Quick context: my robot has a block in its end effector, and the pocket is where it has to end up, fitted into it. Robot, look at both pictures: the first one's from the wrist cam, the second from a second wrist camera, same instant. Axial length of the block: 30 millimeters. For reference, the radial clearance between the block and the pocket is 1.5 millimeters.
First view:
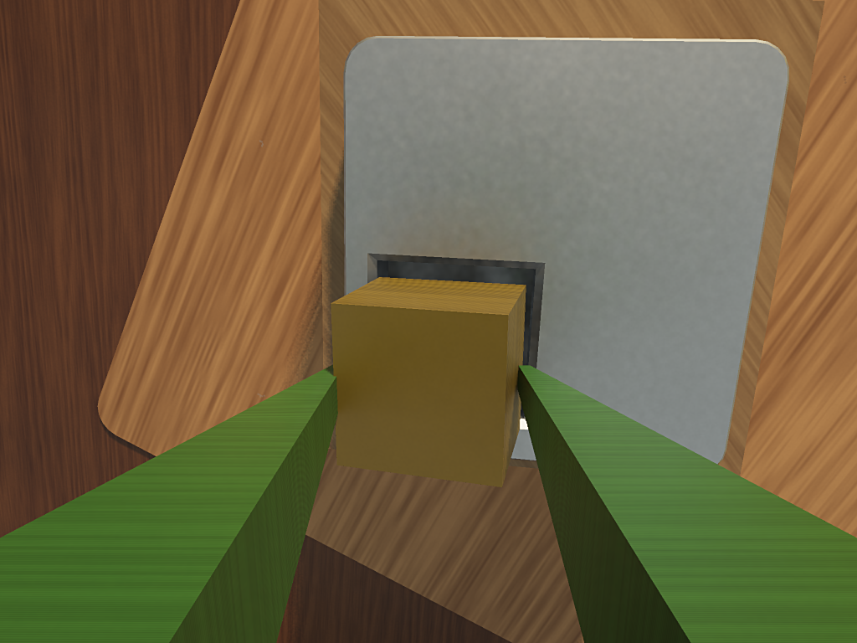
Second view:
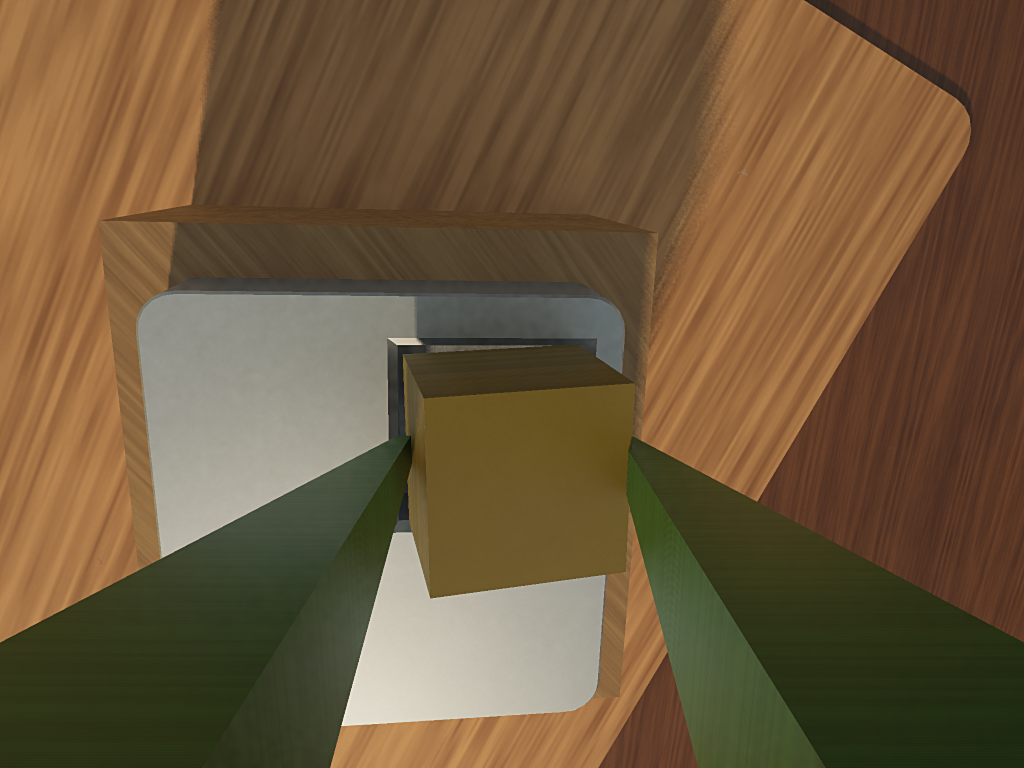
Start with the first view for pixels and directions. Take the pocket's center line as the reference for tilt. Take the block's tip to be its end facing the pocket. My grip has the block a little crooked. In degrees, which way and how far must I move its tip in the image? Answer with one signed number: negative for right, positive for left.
7°
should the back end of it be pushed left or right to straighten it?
right
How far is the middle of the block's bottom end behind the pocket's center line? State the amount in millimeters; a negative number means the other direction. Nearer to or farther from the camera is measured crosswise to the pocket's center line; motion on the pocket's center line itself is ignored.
2
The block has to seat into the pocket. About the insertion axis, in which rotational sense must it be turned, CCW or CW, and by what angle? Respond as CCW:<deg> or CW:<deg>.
CW:2
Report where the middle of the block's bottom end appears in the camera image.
[449, 352]
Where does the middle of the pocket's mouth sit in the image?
[451, 343]
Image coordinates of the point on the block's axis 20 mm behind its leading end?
[429, 378]
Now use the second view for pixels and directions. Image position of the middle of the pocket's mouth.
[491, 437]
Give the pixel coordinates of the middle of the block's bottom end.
[493, 433]
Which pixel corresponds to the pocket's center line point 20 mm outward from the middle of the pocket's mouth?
[502, 473]
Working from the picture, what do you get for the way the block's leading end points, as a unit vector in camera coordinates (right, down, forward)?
[-0.25, -0.27, 0.93]
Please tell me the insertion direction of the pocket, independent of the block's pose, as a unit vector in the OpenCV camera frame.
[-0.13, -0.28, 0.95]
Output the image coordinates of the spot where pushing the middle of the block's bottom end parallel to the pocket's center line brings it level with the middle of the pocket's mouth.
[491, 429]
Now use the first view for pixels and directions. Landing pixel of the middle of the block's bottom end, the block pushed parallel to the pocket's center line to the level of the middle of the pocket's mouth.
[450, 349]
